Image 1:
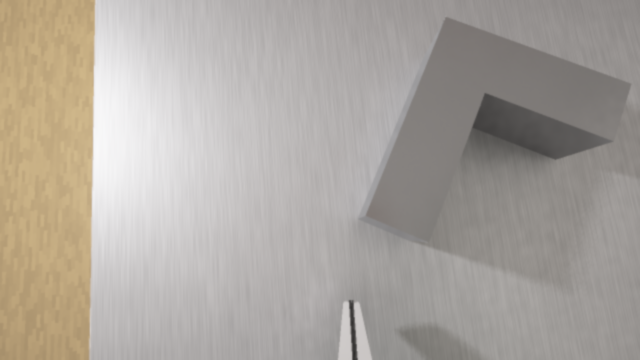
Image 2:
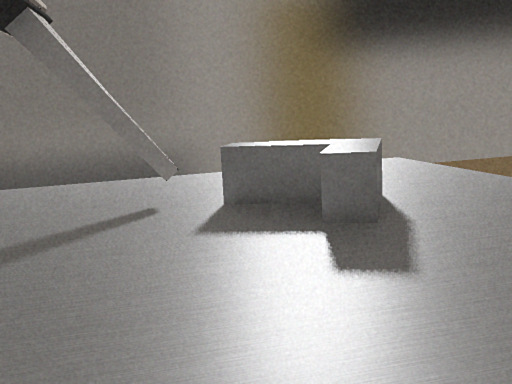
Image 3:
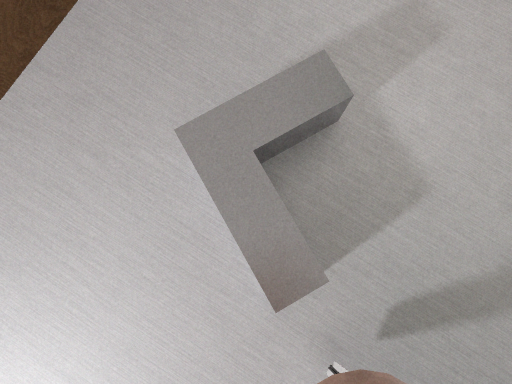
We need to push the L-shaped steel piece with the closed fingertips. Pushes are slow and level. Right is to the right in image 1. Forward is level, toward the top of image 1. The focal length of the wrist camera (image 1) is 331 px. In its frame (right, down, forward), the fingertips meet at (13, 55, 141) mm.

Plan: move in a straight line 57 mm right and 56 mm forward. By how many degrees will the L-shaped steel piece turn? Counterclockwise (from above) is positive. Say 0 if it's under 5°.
15

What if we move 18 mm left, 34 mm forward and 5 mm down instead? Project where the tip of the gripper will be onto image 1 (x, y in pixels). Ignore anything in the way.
(310, 228)

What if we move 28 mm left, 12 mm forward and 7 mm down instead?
(287, 276)

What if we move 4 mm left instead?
(340, 308)
